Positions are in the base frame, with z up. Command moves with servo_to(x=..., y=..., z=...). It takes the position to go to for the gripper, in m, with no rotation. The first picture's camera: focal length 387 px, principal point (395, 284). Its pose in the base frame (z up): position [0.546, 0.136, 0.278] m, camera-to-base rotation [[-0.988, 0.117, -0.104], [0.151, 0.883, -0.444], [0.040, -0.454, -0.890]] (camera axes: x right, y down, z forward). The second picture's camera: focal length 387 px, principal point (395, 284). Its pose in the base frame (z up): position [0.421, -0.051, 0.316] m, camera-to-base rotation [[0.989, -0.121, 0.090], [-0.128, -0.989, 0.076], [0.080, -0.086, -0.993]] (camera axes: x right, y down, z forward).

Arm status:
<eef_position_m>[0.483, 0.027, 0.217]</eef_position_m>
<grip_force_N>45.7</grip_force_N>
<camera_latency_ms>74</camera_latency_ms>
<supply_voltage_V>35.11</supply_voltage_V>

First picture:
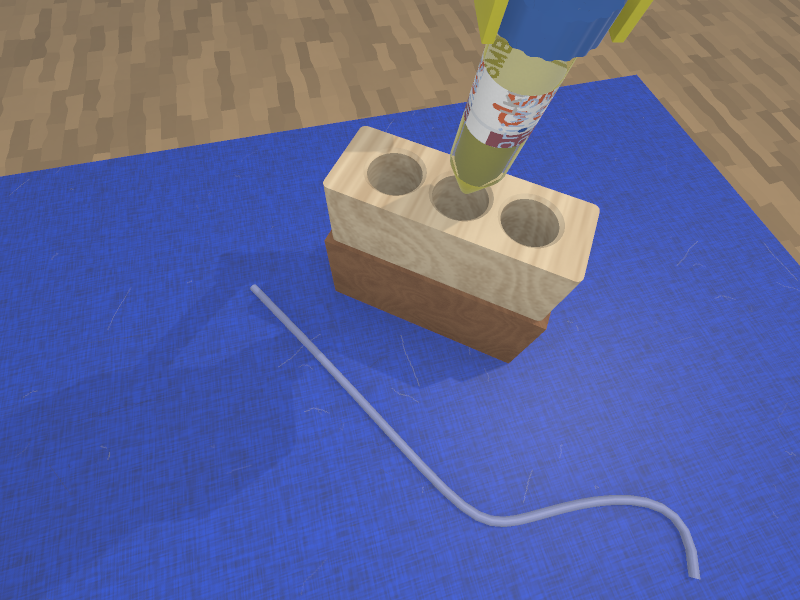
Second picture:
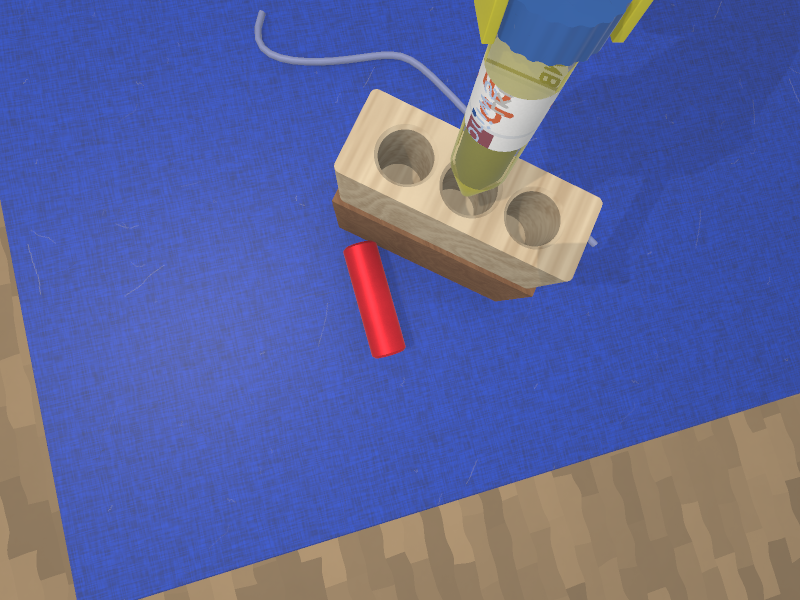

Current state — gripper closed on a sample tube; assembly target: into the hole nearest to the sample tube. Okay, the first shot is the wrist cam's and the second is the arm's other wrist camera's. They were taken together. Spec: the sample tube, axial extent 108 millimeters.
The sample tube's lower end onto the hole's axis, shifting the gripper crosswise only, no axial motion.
servo_to(x=0.486, y=0.030, z=0.217)
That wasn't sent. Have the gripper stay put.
servo_to(x=0.483, y=0.027, z=0.217)
